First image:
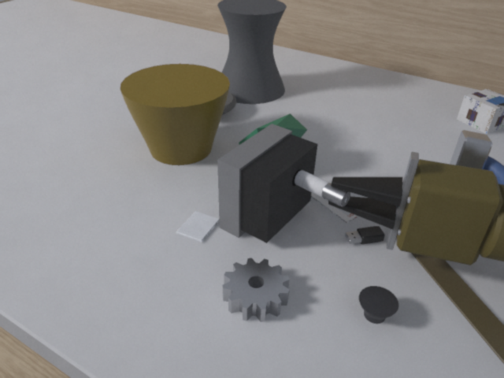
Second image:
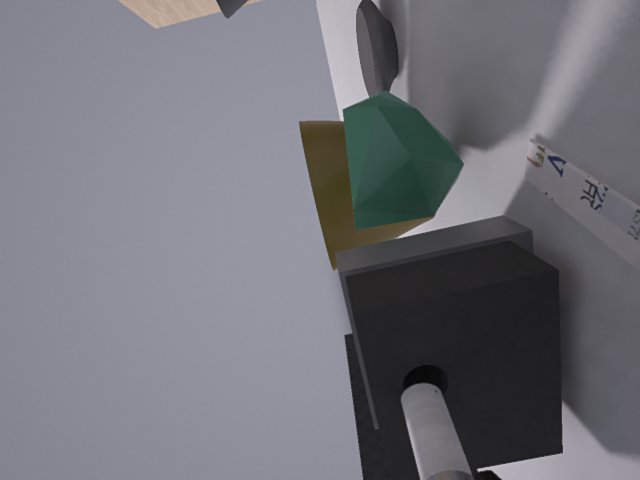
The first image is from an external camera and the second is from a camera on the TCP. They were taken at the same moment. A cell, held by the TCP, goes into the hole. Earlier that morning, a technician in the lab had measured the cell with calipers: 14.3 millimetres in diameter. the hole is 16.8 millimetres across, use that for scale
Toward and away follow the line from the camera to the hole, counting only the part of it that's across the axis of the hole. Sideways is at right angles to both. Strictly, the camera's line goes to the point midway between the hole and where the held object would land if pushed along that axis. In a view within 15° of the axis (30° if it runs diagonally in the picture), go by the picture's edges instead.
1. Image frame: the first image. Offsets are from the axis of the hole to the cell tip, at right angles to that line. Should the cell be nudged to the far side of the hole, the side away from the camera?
Yes

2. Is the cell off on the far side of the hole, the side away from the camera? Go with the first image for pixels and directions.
No

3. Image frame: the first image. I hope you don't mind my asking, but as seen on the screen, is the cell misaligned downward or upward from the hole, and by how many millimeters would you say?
Upward, 1 mm

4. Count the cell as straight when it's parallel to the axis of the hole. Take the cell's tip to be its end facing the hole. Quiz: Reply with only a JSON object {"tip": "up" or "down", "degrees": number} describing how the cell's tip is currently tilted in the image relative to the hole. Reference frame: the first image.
{"tip": "up", "degrees": 3}

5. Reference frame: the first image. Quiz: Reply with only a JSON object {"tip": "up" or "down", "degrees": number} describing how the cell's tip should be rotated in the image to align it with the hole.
{"tip": "down", "degrees": 3}

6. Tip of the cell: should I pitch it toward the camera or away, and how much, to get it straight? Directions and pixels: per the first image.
Toward, 7°

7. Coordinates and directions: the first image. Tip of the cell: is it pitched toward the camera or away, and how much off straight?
Away, 7°
